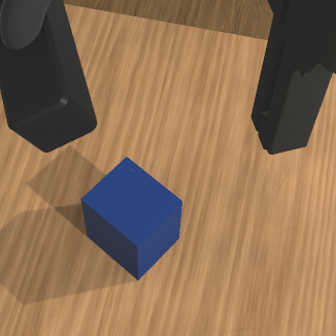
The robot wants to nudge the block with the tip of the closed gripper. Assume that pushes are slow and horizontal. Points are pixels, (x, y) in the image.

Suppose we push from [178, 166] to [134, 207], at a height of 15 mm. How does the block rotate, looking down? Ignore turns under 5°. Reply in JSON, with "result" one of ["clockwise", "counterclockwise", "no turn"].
{"result": "counterclockwise"}
